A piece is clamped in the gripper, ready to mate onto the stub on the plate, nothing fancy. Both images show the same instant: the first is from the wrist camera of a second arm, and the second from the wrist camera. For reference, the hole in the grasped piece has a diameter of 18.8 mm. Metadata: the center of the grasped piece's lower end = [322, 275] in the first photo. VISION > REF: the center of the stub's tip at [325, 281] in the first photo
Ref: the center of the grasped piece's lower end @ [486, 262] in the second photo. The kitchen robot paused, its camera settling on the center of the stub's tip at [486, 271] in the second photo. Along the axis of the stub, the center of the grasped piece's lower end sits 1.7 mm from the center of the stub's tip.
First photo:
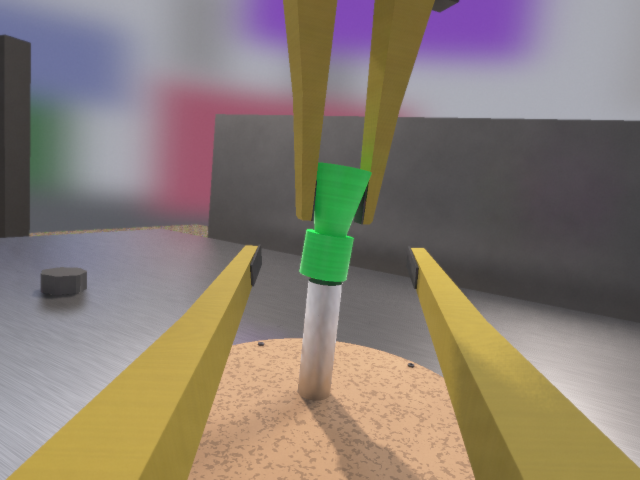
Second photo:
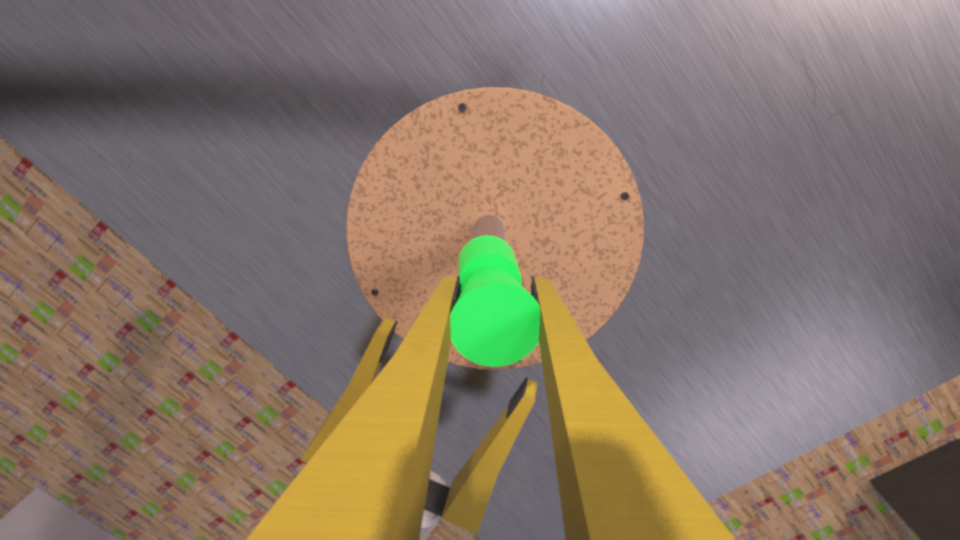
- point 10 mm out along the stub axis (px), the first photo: [327, 262]
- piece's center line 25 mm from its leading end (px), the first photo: [331, 228]
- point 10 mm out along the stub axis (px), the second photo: [485, 280]
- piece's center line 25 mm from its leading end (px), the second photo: [490, 286]
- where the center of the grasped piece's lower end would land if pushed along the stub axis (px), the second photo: [486, 260]
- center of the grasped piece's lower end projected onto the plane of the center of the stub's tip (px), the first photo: [322, 279]
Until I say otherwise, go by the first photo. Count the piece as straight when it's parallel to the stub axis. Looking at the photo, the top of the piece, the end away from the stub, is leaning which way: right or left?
right
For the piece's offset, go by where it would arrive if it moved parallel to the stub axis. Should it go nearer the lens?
Yes
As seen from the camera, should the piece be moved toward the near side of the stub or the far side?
near
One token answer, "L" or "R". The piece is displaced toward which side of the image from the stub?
L
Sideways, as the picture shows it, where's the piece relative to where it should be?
Too far left
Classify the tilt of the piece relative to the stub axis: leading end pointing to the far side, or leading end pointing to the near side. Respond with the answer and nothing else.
near side
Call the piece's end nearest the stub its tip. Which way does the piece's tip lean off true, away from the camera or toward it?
Toward
